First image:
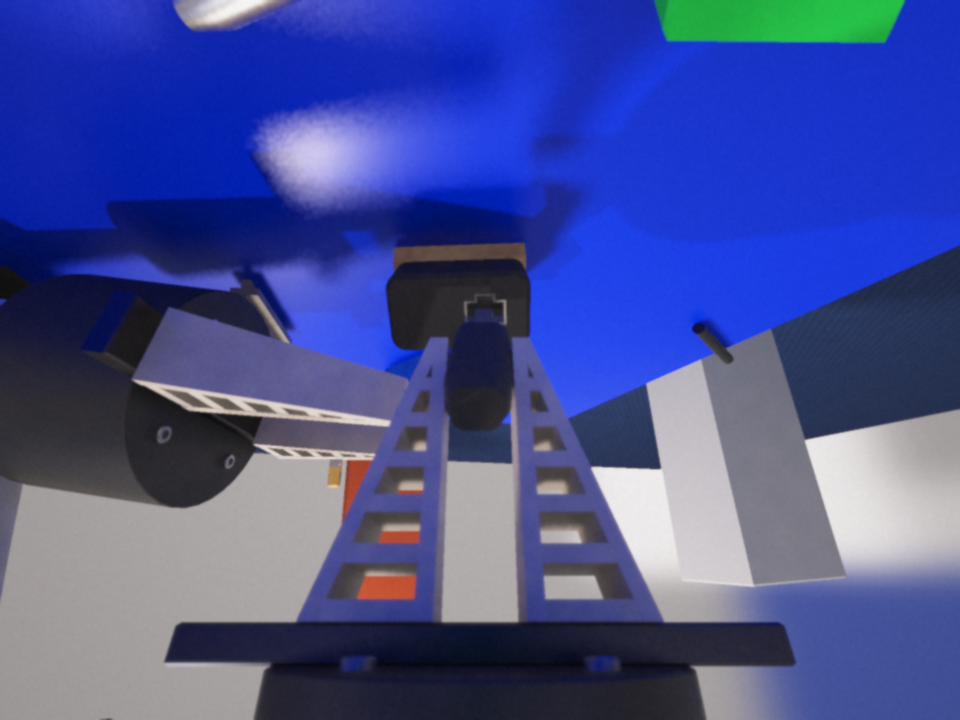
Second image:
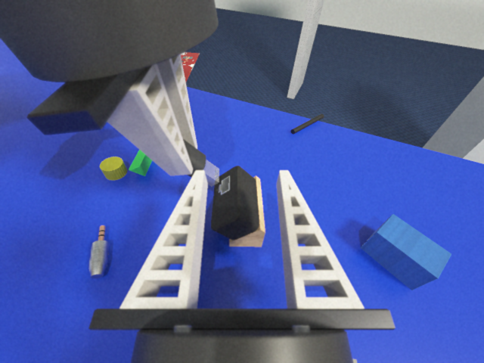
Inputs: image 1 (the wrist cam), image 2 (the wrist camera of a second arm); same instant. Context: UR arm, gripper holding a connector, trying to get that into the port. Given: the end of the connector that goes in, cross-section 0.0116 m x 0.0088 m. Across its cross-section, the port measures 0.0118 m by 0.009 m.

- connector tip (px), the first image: [484, 326]

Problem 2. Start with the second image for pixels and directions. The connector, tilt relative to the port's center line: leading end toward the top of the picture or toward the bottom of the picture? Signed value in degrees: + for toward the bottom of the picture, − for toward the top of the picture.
-1.4
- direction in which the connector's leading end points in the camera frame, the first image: [0.04, -0.42, 0.91]
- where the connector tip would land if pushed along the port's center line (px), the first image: [483, 315]
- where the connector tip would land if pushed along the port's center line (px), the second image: [226, 185]
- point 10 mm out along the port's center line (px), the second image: [215, 177]
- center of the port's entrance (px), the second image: [225, 185]

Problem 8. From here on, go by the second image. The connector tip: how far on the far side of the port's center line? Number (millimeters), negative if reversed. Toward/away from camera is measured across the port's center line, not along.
-0.9
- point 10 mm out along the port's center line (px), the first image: [486, 323]
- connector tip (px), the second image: [215, 177]
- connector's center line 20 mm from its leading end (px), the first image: [481, 353]

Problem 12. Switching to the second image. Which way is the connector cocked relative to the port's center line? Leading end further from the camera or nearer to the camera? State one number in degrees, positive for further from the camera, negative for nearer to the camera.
2.4

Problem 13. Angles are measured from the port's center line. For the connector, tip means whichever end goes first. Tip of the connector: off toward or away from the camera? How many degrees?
Away, 2.4°
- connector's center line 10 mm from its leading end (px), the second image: [204, 170]
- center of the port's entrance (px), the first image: [485, 313]
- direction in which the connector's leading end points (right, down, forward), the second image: [0.64, 0.47, 0.61]

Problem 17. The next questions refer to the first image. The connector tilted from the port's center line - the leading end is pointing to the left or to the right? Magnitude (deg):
2.8° right

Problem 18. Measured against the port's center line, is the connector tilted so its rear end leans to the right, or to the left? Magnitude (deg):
2.8° left

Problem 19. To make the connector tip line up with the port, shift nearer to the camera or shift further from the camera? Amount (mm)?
0.8 mm nearer

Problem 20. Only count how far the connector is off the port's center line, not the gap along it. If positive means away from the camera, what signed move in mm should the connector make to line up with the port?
-0.8 mm
